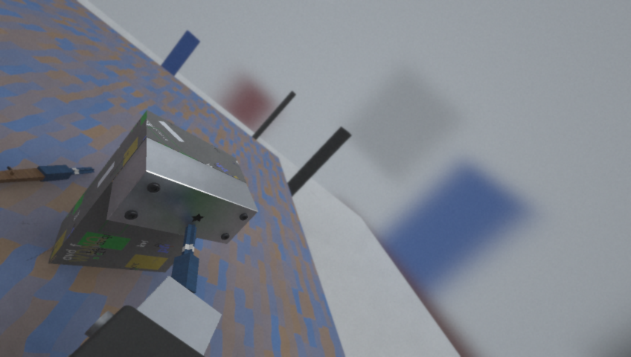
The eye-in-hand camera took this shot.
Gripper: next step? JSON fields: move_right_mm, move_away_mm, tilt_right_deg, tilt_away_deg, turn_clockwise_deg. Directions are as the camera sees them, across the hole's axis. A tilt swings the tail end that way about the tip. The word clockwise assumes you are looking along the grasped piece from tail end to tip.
{"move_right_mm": 2.9, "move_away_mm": -3.8, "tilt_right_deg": 13, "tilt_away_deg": -8, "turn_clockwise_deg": -28}
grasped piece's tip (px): (191, 226)
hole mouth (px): (197, 218)
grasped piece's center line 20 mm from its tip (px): (185, 269)
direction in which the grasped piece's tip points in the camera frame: [-0.23, -0.72, 0.65]
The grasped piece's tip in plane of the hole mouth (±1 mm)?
yes
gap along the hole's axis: 0.7 mm
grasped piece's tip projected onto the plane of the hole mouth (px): (191, 225)
